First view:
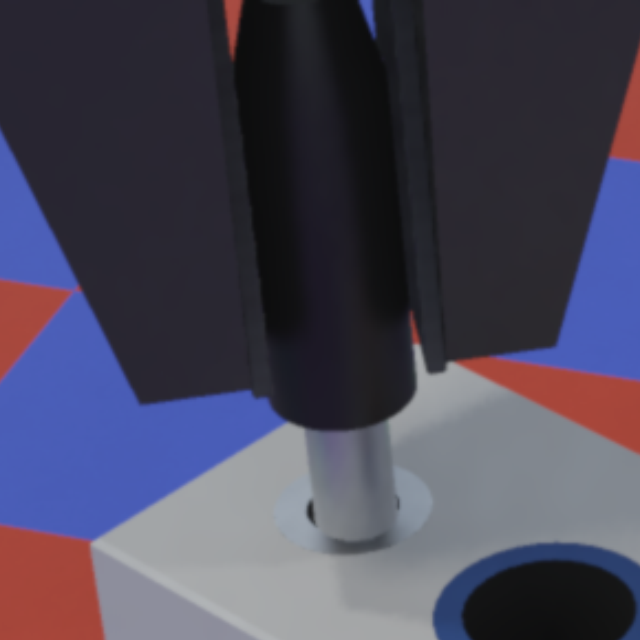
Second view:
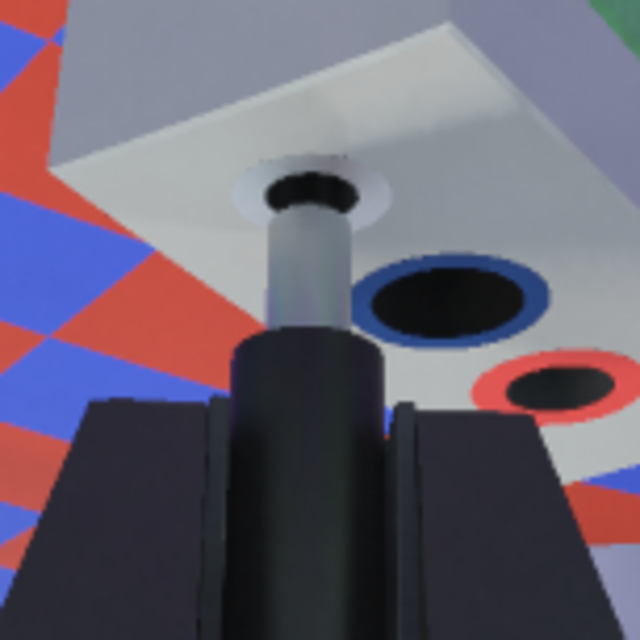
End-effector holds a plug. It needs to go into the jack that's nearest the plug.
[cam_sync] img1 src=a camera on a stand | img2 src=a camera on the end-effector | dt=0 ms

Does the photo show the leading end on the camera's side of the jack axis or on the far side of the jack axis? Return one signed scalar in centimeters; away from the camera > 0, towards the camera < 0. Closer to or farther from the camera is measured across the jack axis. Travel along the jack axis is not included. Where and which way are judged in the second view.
0.23
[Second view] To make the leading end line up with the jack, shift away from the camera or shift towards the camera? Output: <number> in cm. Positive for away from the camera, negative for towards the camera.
-0.23
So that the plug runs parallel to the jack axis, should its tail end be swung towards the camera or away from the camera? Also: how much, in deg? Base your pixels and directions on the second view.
0°
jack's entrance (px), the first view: (353, 508)
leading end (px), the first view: (357, 526)
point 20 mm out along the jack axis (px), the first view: (324, 254)
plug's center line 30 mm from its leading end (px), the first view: (314, 134)
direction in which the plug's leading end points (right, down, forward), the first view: [0.03, 0.79, 0.62]
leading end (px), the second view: (309, 216)
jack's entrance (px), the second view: (311, 196)
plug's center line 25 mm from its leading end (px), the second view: (304, 561)
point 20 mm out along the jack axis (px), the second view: (307, 470)
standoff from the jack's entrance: 0.01 cm
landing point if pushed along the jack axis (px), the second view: (309, 214)
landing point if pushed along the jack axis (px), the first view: (357, 527)
